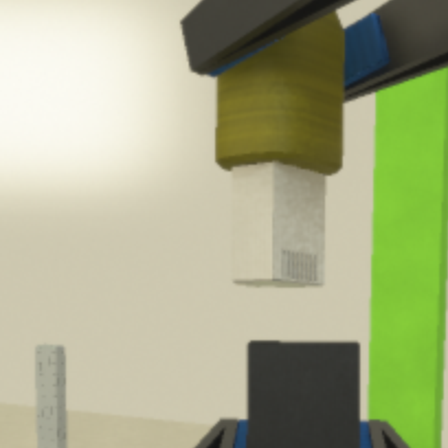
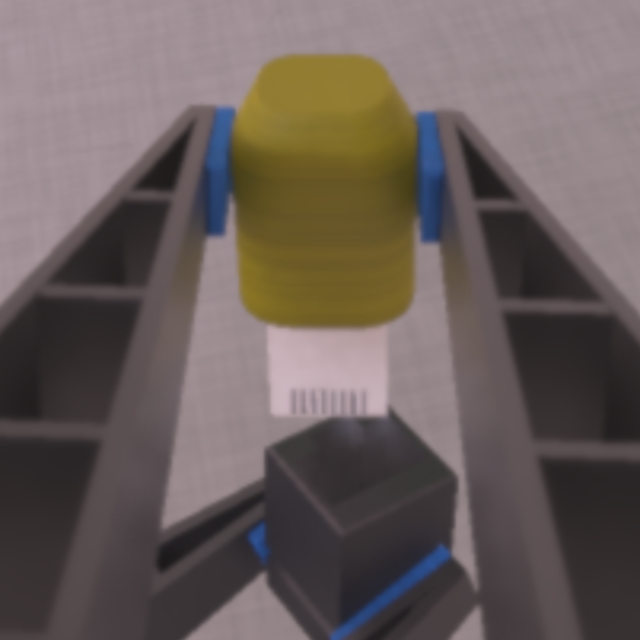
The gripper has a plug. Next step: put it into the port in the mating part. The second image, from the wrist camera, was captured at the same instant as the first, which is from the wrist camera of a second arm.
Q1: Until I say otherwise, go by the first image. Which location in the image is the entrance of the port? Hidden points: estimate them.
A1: x=303, y=344

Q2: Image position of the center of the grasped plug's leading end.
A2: x=278, y=284

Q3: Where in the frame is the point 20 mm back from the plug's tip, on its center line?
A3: x=280, y=130

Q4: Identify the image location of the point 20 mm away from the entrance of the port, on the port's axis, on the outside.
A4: x=305, y=194

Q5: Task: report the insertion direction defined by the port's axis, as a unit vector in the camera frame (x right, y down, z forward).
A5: [-0.01, 1.00, -0.02]

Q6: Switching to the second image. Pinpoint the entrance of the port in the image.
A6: x=361, y=459

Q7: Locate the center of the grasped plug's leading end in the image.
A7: x=329, y=393

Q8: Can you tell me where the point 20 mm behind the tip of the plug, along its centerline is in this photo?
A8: x=325, y=246

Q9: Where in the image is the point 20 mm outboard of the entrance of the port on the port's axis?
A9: x=367, y=316

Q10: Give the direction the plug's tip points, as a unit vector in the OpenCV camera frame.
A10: [0.06, 0.81, 0.59]

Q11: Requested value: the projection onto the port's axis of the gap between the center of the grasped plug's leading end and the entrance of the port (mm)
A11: 8 mm

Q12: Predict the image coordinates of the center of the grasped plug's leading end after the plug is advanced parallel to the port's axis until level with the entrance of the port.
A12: x=327, y=446

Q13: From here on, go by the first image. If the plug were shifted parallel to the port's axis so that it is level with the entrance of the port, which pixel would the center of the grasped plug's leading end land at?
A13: x=277, y=343

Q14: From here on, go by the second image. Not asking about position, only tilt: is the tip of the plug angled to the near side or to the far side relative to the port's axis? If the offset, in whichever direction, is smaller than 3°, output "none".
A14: none

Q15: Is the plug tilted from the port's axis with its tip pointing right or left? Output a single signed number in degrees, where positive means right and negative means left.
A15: 2.0

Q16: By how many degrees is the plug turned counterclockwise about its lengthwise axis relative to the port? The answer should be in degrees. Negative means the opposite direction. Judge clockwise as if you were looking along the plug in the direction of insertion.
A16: -35.3

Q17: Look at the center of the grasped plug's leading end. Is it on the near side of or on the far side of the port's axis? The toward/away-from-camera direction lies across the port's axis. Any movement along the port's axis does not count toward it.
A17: Far side
